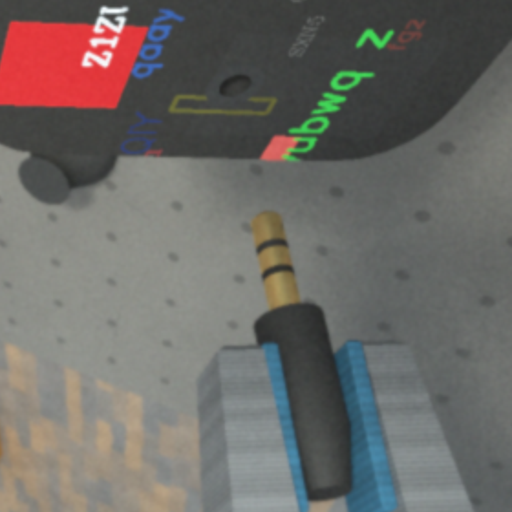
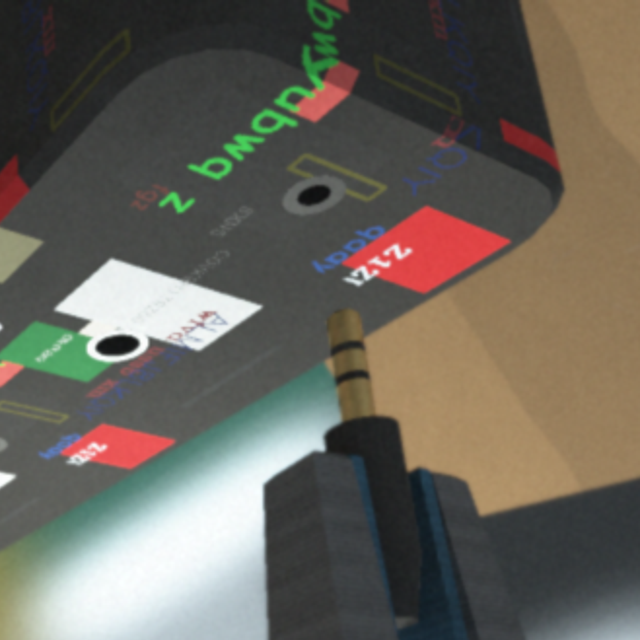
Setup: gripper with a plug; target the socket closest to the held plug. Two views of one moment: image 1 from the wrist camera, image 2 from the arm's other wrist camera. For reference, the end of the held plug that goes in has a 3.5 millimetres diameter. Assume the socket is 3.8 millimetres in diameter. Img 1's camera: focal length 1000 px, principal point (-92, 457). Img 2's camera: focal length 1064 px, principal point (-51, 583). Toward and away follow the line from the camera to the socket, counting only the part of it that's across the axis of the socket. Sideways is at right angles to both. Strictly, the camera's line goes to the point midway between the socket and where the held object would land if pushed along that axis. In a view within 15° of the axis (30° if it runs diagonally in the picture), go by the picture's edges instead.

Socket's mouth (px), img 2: (314, 195)
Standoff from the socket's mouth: 17.6 mm
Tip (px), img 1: (265, 217)
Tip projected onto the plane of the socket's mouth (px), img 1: (238, 99)
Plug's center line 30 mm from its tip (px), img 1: (317, 450)
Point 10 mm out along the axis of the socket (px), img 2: (325, 269)
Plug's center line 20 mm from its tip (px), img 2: (369, 484)

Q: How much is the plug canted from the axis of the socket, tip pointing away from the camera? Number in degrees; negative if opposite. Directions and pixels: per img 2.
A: 0

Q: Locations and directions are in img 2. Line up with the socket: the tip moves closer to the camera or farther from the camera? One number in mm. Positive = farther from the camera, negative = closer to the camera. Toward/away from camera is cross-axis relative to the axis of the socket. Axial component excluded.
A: 2.7

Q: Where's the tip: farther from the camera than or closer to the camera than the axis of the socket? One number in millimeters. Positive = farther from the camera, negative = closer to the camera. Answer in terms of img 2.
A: -2.7
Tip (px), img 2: (342, 314)
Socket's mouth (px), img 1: (234, 85)
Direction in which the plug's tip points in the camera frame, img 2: [-0.03, -0.95, 0.30]
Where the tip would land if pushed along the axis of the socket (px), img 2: (320, 179)

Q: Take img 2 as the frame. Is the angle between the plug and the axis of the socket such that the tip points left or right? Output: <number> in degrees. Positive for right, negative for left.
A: 0
